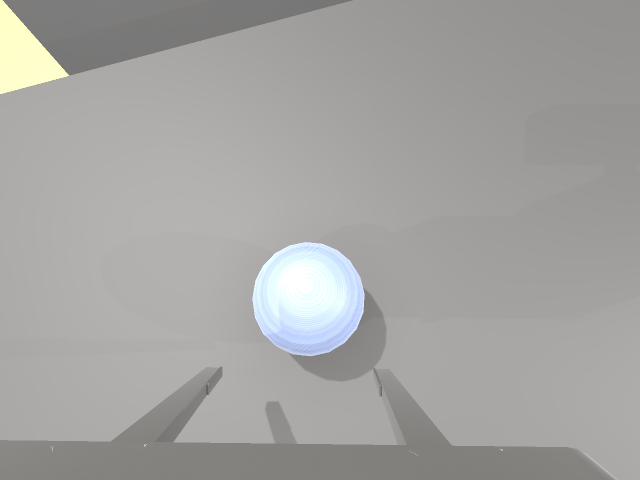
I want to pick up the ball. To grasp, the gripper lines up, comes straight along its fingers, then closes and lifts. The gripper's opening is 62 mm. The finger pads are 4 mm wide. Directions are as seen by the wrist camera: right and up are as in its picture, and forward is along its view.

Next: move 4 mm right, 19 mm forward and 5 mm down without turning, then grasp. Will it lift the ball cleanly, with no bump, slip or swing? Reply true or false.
false

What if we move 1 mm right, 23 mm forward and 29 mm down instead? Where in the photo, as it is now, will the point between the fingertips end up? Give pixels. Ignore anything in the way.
[302, 414]
